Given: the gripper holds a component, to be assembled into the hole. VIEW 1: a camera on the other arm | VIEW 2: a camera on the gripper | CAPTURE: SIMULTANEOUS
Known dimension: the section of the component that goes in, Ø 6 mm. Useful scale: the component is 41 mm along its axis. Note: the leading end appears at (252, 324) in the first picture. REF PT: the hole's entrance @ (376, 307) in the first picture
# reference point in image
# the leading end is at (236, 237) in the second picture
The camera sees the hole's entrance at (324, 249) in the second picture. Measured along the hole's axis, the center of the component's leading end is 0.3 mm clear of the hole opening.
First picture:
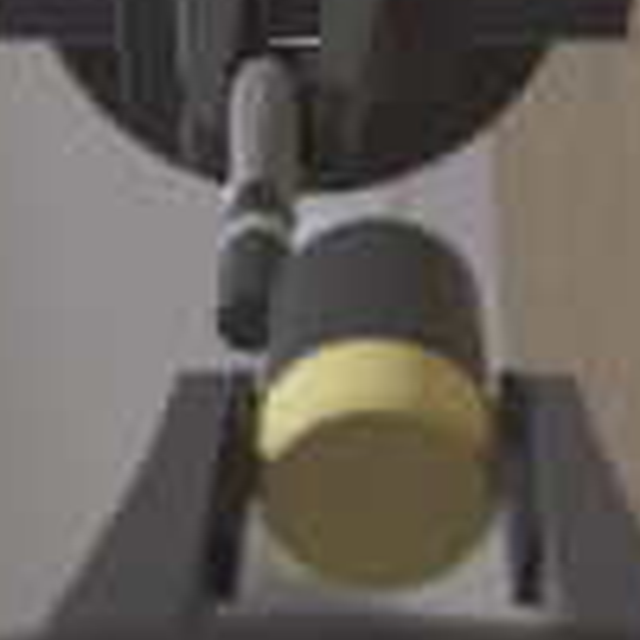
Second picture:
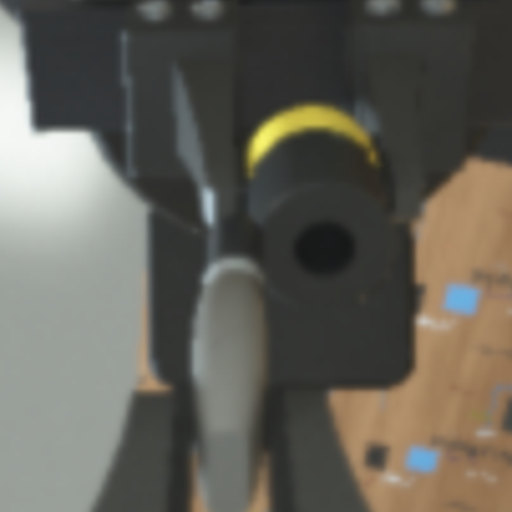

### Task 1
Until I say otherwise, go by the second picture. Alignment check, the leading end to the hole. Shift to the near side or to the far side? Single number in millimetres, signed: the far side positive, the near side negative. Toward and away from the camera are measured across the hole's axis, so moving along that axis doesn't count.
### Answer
2.7
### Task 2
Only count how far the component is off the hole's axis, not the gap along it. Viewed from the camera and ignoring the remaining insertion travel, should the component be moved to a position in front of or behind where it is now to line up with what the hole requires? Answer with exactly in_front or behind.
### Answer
behind
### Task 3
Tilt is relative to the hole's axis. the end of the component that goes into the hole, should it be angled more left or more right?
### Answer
left
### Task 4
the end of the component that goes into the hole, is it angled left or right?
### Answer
right
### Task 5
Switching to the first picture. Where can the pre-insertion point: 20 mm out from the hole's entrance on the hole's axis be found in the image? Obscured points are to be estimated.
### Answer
(377, 190)
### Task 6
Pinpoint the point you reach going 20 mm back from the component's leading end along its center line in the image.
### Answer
(261, 202)
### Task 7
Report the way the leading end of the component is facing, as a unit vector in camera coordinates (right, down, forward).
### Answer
[0.00, 0.51, -0.86]
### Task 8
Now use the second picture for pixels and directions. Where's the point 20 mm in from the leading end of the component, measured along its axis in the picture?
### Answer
(232, 334)
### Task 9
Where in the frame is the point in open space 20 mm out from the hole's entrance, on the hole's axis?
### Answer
(341, 344)
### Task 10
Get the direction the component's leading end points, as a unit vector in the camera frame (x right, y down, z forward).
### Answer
[0.07, -0.49, 0.87]
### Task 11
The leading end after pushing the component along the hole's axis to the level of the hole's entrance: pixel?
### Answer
(236, 236)
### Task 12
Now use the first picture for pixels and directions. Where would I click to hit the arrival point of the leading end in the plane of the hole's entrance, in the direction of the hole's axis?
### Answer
(251, 325)
